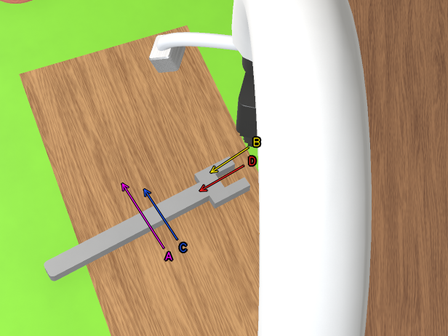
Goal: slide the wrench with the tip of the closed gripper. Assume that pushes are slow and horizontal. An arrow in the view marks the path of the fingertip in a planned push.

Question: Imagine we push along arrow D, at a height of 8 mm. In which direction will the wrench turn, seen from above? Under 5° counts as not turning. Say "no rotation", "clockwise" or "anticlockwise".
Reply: no rotation
